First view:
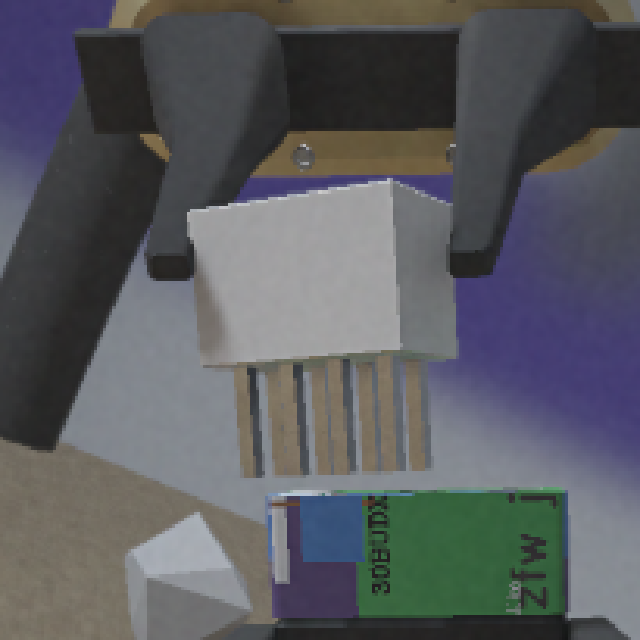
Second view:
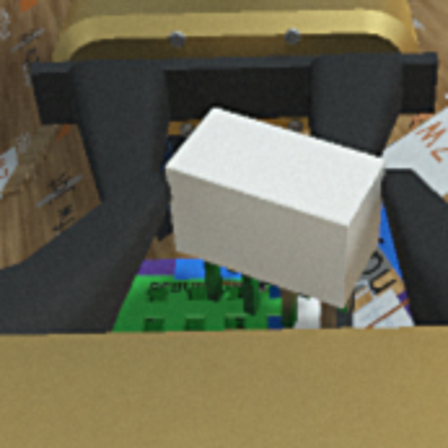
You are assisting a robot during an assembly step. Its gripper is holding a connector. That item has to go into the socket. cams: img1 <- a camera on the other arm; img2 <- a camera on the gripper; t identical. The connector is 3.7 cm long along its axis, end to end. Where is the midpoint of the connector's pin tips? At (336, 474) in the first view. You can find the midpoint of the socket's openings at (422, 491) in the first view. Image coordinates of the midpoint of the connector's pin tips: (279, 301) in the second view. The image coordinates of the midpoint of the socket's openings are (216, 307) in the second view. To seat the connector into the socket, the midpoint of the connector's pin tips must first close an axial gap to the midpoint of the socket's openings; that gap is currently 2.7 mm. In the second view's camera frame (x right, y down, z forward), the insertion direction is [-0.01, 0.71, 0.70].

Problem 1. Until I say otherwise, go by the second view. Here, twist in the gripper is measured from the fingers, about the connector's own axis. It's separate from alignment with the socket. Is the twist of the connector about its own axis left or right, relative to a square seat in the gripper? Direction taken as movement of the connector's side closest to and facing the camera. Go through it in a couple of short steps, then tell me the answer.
Across its leading end, its midline runs from (219, 280) to (341, 323)
Square in the fingers, that would run from (211, 302) to (346, 301)
So it's rolled about 25° left
So: Left
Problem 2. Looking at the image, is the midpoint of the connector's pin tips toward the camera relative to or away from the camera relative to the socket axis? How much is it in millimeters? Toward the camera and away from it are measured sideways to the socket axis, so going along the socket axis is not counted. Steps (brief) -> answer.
The second view: leading end at (279, 301), socket at (216, 307)
The first view: leading end at (336, 474), socket at (422, 491)
Let g be the gap along the axis, d the offset away from the second view's camera, and s the offset to the right in the second view
s ≈ 12.4 mm
In the second view it looks -0.8 mm out along the axis: 0.63 g + 0.78 d - 0.04 s = -0.8
In the first view it looks 2.8 mm out along the axis: 1.0 g - 0.02 d = 2.8
Solving: g = 2.7 mm, d = -2.6 mm
So: Toward, 2.6 mm
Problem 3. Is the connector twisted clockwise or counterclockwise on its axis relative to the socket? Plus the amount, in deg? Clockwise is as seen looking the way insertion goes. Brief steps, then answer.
Across its leading end, its midline runs from (219, 280) to (341, 323)
Matched to the socket, that would run from (211, 302) to (346, 301)
So it's rolled about 25° clockwise
So: Clockwise, 25°
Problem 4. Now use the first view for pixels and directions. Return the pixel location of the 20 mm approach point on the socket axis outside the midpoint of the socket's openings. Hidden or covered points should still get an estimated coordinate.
(418, 350)
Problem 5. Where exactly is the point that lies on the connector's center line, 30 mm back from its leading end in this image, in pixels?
(323, 260)
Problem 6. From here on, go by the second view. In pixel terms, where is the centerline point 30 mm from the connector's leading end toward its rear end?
(277, 192)
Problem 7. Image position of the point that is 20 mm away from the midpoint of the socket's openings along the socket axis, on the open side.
(207, 238)
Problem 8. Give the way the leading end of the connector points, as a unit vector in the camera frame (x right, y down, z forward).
[-0.03, 0.71, 0.70]
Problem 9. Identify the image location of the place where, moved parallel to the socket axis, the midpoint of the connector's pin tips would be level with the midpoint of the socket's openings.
(279, 310)
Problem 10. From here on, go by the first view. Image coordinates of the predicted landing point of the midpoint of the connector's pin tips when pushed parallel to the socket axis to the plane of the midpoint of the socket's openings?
(337, 492)
